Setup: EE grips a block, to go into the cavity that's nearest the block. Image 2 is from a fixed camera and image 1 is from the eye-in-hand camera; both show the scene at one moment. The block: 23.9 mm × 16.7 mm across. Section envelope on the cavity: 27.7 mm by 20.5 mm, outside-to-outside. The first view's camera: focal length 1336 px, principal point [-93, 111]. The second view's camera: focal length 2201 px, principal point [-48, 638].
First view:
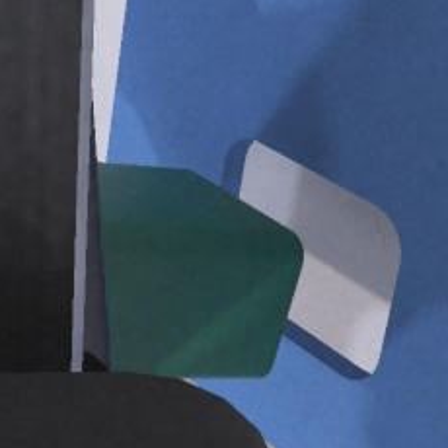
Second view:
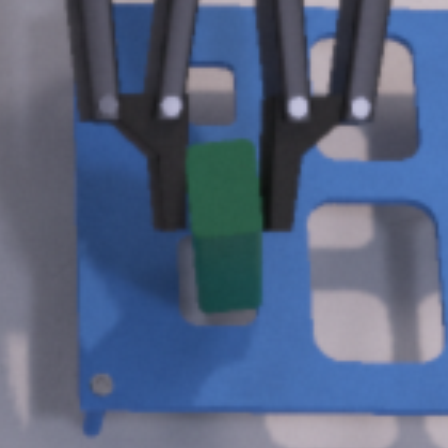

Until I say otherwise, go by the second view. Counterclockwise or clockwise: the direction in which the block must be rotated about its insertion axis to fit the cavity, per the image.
clockwise

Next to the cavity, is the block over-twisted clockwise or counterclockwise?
counterclockwise

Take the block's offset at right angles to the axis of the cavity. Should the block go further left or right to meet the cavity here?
left

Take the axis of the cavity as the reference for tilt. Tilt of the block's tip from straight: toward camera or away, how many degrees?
Away, 8°

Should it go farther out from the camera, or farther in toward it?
Farther out from the camera, 1.5 mm.

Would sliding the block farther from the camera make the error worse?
No

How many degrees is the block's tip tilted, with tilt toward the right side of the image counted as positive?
8°

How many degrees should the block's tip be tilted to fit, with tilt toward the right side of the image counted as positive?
-8°
